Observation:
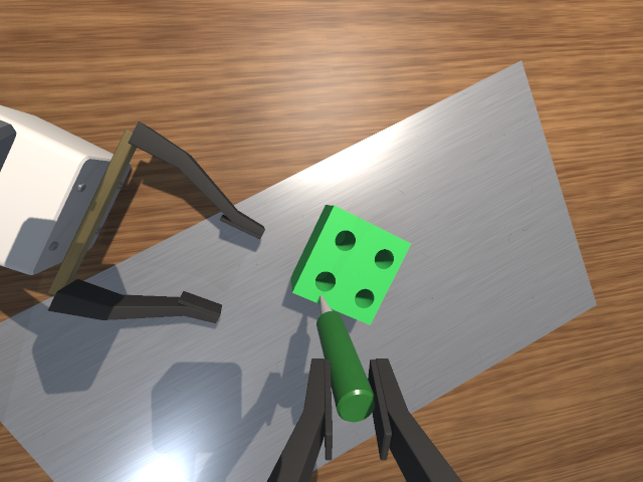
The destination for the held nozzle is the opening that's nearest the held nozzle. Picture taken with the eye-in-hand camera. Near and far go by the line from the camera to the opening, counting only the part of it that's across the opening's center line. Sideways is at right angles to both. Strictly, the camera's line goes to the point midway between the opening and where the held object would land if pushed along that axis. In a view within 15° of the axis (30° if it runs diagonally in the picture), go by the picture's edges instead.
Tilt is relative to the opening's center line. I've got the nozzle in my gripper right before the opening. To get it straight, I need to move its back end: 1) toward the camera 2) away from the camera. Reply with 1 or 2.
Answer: 1

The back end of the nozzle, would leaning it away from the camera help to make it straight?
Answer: No

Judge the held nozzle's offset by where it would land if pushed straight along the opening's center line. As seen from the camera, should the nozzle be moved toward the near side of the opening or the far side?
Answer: near

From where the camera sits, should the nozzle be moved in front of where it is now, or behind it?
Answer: in front

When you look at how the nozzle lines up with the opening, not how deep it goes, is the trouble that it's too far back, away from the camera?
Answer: Yes

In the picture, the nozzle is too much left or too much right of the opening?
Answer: Too much left
